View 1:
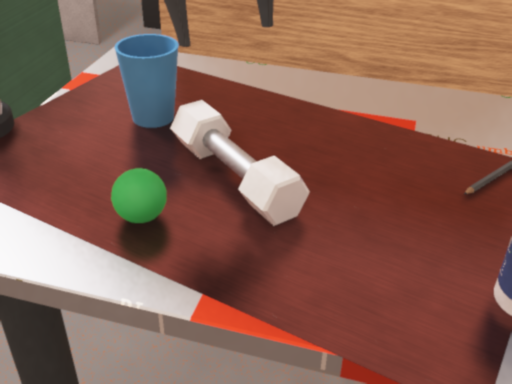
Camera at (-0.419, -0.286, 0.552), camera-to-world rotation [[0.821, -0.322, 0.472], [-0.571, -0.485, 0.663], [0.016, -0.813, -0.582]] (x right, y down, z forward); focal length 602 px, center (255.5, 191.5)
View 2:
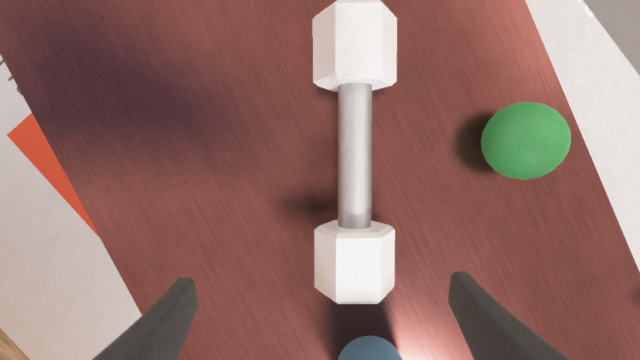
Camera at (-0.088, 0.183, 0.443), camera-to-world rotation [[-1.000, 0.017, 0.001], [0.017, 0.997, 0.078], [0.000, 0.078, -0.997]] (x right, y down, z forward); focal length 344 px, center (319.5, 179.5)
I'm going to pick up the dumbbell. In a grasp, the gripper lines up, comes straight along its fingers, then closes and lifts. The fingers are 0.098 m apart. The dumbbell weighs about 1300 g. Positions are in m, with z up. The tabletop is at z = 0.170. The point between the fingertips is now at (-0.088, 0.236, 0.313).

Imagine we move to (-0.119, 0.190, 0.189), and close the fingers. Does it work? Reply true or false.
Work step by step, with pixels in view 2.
Open fingertips: (296, 163) and (428, 160)
Their height above the table: 0.019 m
Way in: clear.
The fingers overlap it by 0.022 m from their tips.
Width at the pads: 0.024 m
Once gripped, the pads press on it head-on.
Weight: about 1300 g
Center of mass: (354, 156)
The pads can hold that.
Answer: true
